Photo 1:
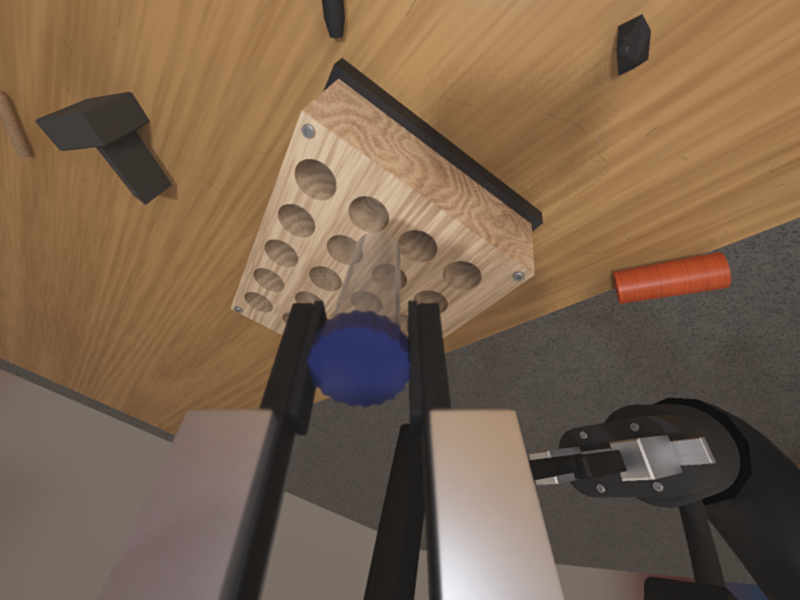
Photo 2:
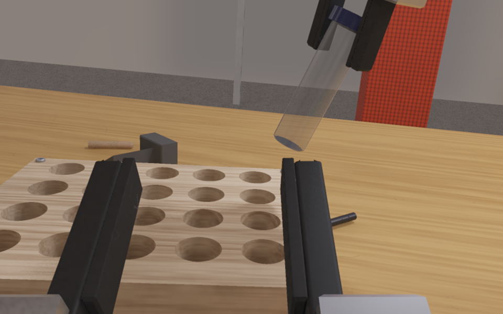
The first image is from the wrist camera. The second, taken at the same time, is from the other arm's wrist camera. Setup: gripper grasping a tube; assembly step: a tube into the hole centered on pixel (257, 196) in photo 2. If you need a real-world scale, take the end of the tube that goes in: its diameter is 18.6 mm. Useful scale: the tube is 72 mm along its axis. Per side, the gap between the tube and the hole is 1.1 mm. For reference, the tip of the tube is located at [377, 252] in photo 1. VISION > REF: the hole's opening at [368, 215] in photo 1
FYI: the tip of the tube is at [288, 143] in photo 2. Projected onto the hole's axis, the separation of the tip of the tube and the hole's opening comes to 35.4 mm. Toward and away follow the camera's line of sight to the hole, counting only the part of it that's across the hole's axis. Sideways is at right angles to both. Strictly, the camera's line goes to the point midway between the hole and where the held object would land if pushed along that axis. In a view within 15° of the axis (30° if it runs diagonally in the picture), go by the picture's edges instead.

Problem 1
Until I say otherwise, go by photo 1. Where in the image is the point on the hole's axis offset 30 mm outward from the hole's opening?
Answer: [349, 253]

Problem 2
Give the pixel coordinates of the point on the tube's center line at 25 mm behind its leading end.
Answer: [373, 279]

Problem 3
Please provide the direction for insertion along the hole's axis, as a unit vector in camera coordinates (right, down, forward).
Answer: [0.22, -0.72, 0.66]

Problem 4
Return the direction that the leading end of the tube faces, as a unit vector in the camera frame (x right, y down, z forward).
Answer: [0.00, -0.48, 0.87]

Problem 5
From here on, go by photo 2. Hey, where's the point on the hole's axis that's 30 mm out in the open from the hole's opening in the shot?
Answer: [261, 146]

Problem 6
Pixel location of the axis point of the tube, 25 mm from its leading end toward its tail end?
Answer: [310, 101]

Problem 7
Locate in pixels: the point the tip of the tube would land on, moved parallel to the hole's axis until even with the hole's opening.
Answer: [282, 203]

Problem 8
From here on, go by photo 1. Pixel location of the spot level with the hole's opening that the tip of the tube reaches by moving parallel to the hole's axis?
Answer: [396, 206]

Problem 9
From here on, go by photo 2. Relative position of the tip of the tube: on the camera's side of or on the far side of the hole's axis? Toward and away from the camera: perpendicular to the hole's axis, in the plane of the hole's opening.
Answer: camera's side

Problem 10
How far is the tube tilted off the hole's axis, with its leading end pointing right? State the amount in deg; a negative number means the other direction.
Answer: -22

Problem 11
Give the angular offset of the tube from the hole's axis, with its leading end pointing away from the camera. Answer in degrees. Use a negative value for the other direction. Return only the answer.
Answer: -2

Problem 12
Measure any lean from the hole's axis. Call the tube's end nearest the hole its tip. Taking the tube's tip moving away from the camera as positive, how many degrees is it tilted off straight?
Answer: -2°

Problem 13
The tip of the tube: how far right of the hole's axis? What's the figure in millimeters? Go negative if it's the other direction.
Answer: +14.5
